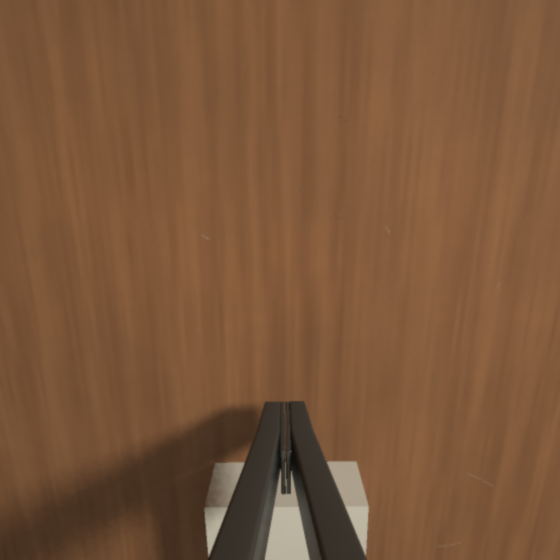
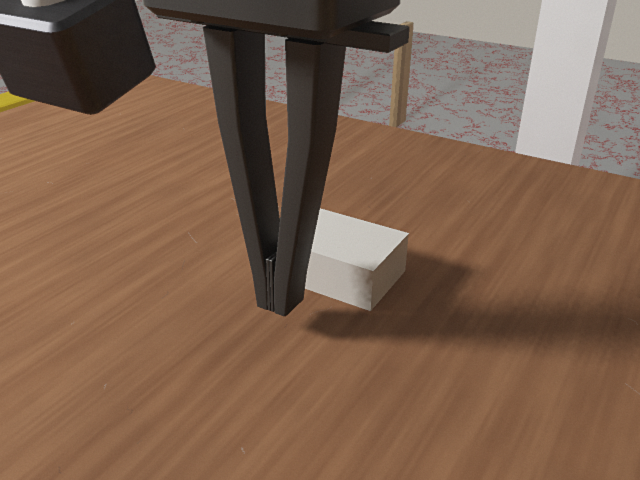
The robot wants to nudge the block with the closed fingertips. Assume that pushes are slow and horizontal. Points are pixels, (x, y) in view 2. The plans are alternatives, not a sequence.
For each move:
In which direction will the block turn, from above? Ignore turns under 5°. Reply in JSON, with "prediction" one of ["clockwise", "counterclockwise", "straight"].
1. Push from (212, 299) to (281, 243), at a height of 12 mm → {"prediction": "clockwise"}
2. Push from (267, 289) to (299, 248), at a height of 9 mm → {"prediction": "clockwise"}
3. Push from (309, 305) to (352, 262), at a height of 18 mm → {"prediction": "counterclockwise"}
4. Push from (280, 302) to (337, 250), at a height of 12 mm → {"prediction": "straight"}
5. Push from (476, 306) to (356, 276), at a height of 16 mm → {"prediction": "clockwise"}
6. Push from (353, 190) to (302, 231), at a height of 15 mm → {"prediction": "counterclockwise"}
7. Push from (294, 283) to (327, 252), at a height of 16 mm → {"prediction": "straight"}
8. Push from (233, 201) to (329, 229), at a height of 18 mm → {"prediction": "clockwise"}
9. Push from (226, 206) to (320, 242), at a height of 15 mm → {"prediction": "straight"}
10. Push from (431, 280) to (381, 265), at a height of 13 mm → {"prediction": "straight"}
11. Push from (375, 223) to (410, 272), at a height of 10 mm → {"prediction": "clockwise"}
